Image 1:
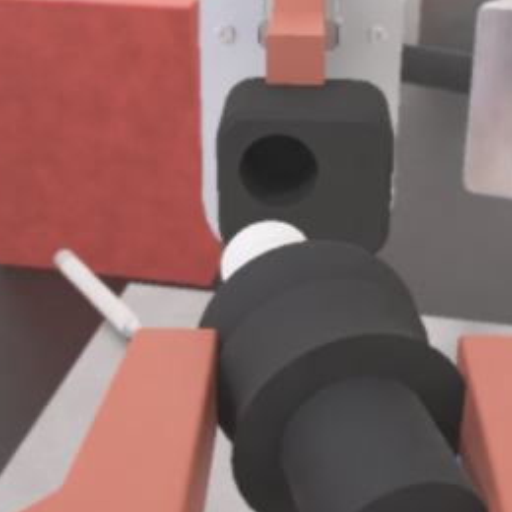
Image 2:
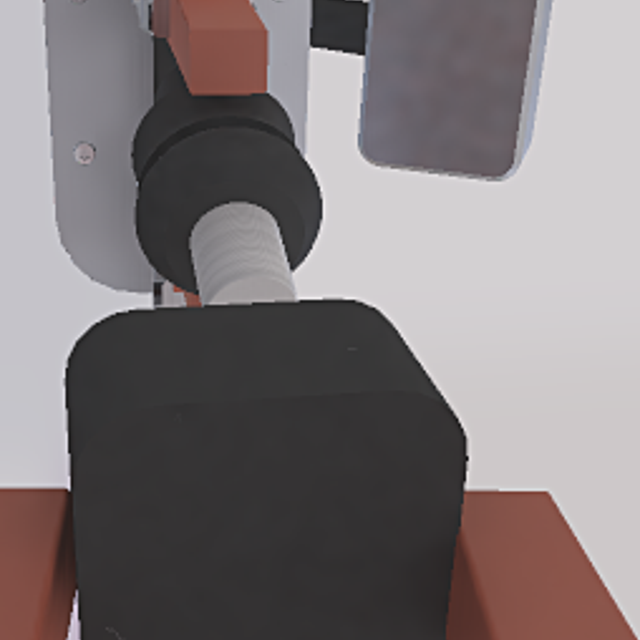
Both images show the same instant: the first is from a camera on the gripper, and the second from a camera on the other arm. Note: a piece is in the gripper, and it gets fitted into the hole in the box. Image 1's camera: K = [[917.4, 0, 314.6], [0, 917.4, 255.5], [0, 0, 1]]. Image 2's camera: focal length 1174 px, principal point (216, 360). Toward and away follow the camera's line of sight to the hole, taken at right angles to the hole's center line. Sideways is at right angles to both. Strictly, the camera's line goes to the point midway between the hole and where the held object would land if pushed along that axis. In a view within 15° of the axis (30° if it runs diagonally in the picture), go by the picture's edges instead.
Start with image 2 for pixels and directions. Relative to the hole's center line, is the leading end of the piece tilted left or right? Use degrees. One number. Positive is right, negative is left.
-6
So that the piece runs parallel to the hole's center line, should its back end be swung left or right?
Left
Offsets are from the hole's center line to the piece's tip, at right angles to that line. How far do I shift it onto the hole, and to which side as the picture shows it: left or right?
6 mm to the left
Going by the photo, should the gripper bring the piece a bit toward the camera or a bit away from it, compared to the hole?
A bit toward the camera, 2 mm.
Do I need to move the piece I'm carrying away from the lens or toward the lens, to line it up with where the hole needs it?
I need to move it toward the lens.
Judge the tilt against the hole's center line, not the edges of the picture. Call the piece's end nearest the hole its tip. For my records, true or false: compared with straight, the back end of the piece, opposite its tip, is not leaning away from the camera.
True
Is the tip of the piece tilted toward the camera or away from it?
away
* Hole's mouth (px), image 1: (278, 171)
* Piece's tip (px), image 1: (265, 261)
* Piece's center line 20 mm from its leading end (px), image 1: (302, 335)
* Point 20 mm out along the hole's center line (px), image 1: (274, 218)
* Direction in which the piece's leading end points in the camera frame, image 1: [-0.28, -0.46, 0.84]
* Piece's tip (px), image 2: (252, 313)
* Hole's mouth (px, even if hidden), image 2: (271, 497)
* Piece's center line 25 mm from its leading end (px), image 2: (227, 207)
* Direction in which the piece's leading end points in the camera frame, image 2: [0.13, 0.67, -0.73]
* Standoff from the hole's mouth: 0.046 m
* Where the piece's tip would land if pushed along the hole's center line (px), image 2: (331, 493)
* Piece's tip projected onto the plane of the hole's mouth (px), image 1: (278, 141)
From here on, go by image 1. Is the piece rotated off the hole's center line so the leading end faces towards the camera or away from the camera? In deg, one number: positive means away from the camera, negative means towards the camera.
2
